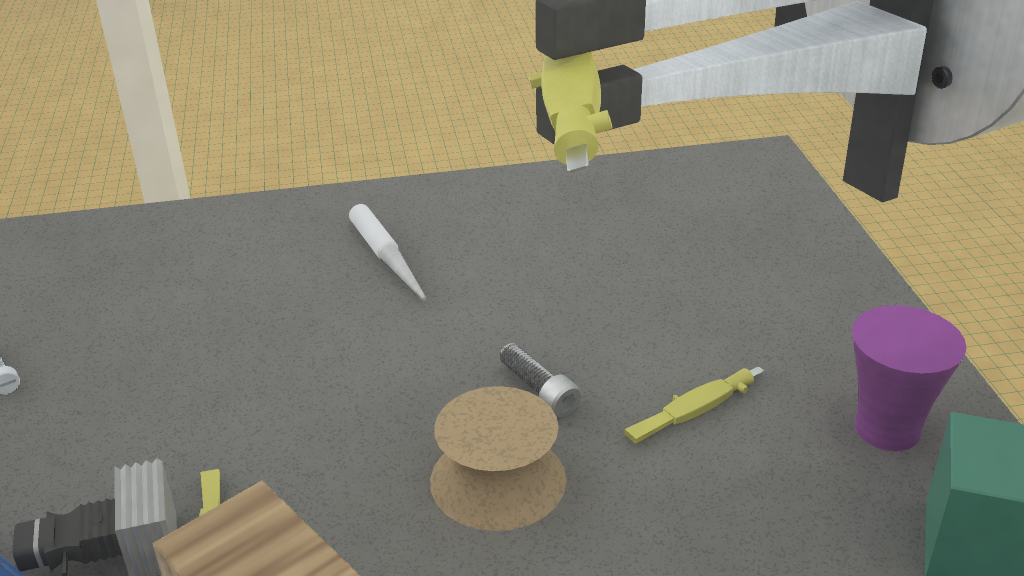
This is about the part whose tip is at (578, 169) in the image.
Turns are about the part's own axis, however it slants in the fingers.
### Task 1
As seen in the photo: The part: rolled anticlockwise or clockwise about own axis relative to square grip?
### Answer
anticlockwise

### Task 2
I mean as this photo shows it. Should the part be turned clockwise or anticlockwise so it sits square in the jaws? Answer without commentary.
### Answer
clockwise

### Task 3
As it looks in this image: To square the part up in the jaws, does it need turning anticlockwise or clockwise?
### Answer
clockwise

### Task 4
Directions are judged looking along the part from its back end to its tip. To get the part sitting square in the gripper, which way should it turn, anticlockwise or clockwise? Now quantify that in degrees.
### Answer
17.5 degrees anticlockwise
